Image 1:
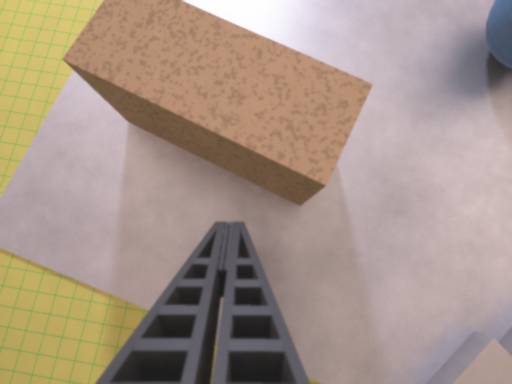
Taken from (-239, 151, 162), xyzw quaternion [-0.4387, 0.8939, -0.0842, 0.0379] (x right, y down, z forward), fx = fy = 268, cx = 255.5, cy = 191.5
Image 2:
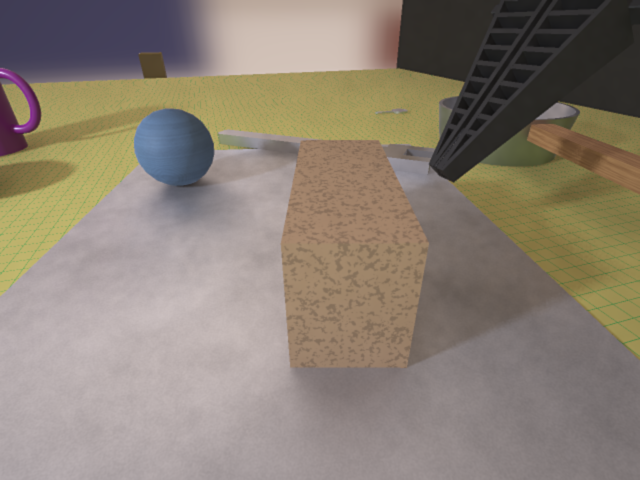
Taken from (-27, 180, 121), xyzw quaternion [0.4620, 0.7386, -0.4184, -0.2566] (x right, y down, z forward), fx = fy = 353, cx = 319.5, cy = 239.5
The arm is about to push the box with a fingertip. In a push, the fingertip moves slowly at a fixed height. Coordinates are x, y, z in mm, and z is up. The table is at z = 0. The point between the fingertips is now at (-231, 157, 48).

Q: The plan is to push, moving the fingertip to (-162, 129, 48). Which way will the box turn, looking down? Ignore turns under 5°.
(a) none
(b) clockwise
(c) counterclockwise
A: b

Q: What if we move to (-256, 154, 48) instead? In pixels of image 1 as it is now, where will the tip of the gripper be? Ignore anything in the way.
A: (273, 279)

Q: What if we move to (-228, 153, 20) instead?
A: (237, 227)

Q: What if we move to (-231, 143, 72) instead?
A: (256, 207)

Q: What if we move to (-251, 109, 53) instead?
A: (351, 202)
